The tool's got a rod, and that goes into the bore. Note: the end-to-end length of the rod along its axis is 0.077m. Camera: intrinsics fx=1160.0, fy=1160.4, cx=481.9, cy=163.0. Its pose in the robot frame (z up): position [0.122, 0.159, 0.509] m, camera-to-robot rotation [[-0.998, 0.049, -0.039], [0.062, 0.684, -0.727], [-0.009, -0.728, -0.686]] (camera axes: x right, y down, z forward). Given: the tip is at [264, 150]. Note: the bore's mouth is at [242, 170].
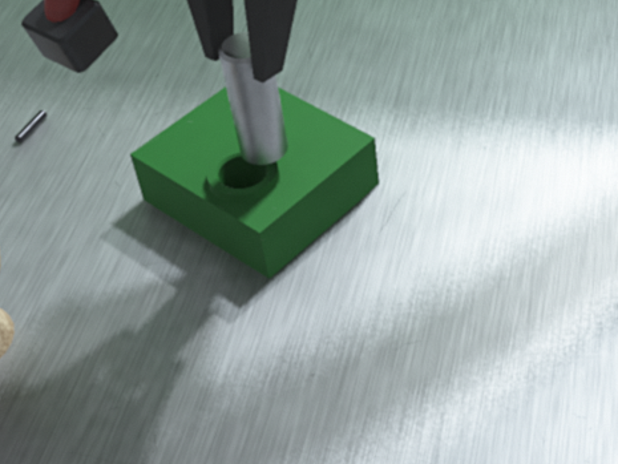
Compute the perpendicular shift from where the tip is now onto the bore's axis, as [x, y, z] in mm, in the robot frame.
[13.5, 6.7, 0.0]

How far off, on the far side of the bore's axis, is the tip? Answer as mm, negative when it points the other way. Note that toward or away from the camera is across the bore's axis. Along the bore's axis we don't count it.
4

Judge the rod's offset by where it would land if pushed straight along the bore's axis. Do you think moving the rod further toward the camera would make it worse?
No

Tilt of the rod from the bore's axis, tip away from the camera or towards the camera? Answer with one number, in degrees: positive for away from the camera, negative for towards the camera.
0

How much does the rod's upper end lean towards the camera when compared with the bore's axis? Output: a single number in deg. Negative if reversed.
0

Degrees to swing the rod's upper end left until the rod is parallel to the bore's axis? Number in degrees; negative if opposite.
0

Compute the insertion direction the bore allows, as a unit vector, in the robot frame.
[0.00, 0.00, -1.00]

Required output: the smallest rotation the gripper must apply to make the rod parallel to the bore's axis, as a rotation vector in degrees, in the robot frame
[0, 0, 0]

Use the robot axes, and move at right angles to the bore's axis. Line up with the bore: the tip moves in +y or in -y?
+y
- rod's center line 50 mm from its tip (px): [251, 83]
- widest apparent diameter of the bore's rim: 50 px
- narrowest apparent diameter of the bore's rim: 33 px
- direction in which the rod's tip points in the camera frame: [0.02, 0.73, 0.68]
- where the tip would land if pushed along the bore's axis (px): [266, 161]
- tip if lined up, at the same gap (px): [240, 159]
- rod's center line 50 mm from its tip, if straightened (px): [252, 84]
